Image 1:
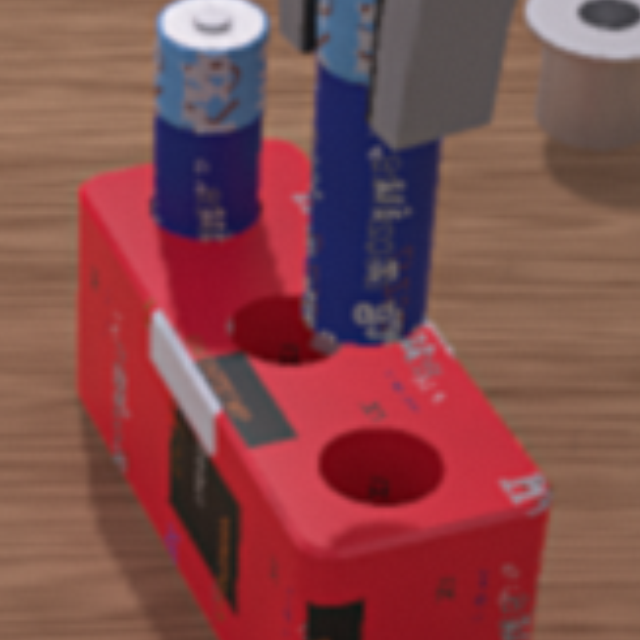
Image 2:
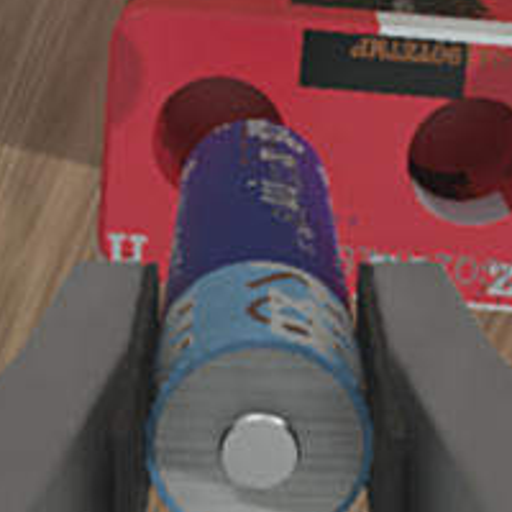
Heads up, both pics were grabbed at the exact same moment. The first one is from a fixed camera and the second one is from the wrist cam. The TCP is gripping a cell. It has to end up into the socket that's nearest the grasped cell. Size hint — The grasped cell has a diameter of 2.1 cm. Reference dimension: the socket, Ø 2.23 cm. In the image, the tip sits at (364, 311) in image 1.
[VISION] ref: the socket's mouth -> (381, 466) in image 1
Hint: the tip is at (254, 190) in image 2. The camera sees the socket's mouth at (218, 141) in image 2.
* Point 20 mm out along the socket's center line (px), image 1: (389, 378)
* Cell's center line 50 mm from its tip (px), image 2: (257, 347)
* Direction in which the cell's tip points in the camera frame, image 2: [-0.01, -0.18, 0.98]
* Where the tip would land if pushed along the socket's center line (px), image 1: (352, 450)
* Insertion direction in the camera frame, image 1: [0.07, 0.74, 0.67]
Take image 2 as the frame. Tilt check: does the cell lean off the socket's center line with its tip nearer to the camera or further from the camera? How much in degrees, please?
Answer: Further, 0.3°
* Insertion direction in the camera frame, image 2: [0.00, -0.18, 0.98]
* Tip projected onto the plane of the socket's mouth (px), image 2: (254, 126)
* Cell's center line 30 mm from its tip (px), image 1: (375, 166)
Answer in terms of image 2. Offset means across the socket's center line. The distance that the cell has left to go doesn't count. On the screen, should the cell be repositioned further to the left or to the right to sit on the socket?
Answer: It should be repositioned further to the left.
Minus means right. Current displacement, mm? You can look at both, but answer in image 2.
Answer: -5.8 mm
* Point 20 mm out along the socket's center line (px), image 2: (215, 181)
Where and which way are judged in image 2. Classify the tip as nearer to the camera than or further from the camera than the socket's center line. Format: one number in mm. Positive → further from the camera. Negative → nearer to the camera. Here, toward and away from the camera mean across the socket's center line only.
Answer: -2.8
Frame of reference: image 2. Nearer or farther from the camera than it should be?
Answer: nearer
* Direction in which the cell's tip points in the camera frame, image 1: [0.07, 0.74, 0.66]
